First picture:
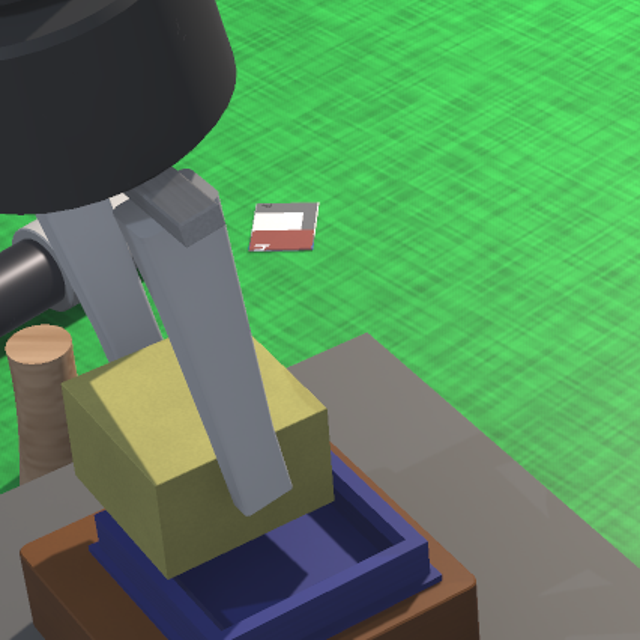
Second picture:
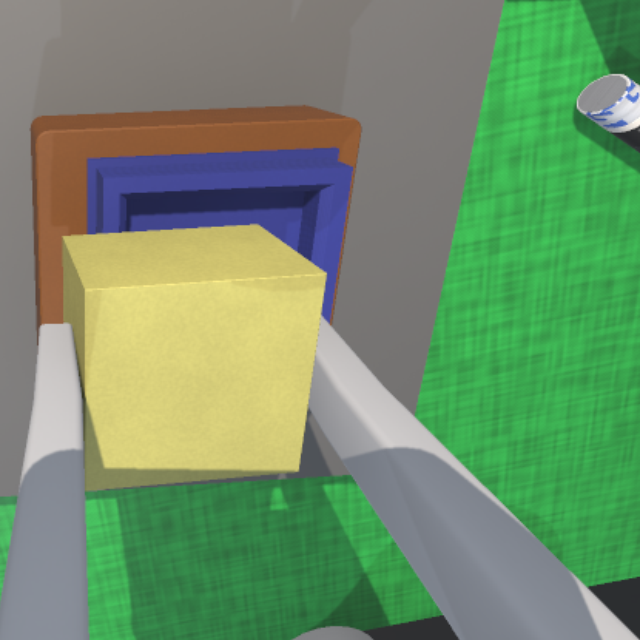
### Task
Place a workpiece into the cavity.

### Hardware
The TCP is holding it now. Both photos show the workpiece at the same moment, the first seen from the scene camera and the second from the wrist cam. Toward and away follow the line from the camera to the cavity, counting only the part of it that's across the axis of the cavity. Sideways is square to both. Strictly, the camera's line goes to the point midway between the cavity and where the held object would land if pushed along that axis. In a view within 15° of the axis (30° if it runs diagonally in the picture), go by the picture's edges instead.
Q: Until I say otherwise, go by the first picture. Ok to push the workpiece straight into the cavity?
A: Not yet. Shift the workpiece 11.5 mm to the right and 12.2 mm nearer to the camera. Then push it straight in.
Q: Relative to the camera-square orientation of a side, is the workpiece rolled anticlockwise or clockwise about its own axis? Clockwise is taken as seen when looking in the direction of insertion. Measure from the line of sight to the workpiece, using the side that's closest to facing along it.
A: Anticlockwise
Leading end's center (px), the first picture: (204, 488)
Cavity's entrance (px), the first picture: (259, 528)
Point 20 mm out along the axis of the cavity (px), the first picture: (251, 461)
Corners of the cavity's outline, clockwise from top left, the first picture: (127, 517), (292, 441), (393, 538), (224, 622)
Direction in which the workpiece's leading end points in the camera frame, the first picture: [-0.01, 0.80, 0.60]
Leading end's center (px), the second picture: (157, 318)
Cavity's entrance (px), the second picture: (219, 287)
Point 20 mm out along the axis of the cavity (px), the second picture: (253, 328)
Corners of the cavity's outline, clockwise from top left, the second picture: (128, 201), (325, 192), (301, 364), (124, 374)
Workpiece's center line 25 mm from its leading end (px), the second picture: (194, 378)
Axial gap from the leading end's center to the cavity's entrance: 4.2 mm
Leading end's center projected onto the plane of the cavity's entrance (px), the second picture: (152, 310)
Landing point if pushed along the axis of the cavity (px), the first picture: (206, 501)
